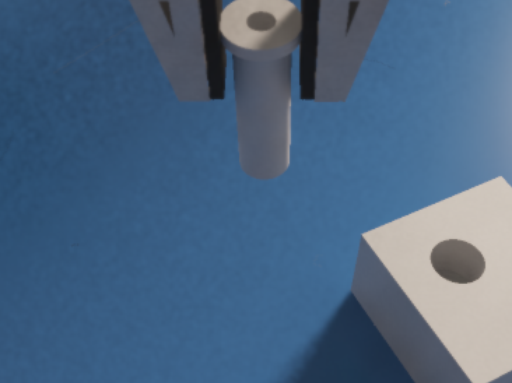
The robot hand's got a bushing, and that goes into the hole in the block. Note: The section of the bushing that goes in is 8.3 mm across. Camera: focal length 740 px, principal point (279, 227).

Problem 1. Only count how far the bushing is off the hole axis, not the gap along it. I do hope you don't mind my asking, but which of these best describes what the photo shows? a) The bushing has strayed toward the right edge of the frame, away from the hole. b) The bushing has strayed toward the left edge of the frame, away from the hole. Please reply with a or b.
b

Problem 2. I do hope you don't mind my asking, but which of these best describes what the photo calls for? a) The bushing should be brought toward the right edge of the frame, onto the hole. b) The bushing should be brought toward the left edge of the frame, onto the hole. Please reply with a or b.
a

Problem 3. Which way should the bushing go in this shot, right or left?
It should go right.

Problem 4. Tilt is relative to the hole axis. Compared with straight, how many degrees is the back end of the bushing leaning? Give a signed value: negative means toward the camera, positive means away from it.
-4°

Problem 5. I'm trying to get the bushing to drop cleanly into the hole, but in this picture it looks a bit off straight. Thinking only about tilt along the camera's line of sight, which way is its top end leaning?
Toward the camera
